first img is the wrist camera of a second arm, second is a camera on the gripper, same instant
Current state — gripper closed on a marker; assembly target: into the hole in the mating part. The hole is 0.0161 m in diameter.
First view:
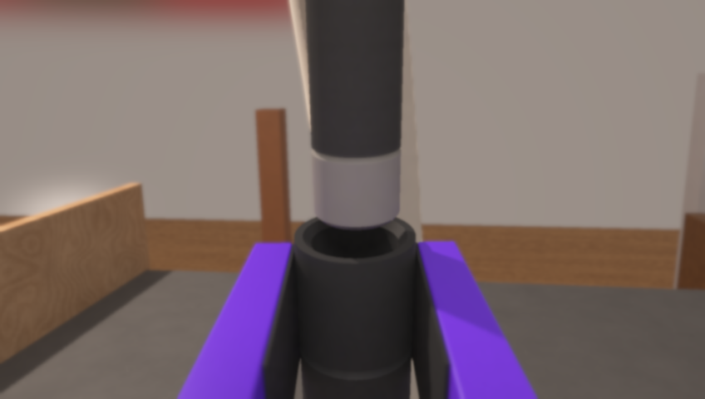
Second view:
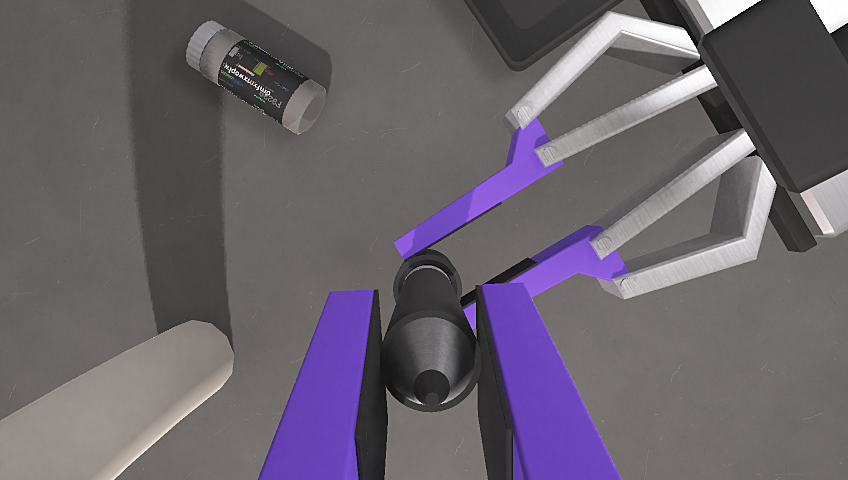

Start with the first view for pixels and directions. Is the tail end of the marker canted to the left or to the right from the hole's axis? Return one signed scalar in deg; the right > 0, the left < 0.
0.0
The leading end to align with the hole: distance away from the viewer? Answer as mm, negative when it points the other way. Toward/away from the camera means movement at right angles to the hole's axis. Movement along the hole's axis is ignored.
0.0
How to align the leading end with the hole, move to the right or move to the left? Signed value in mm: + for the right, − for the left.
-0.4
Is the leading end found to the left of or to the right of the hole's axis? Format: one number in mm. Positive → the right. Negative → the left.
+0.4
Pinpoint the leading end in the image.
[356, 214]
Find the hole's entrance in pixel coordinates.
[354, 234]
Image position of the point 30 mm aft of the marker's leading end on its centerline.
[355, 40]
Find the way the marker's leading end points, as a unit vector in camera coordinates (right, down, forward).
[0.01, 0.93, 0.37]
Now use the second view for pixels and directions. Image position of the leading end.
[427, 289]
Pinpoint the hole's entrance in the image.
[427, 289]
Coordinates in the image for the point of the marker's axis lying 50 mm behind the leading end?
[427, 310]
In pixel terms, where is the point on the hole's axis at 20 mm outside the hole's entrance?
[428, 296]
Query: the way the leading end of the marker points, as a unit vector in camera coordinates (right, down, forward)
[0.00, -0.02, 1.00]
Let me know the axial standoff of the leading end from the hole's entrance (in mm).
4.0 mm
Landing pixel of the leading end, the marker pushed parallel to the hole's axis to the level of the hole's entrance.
[426, 288]
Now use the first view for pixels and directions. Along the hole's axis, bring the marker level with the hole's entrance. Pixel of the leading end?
[356, 234]
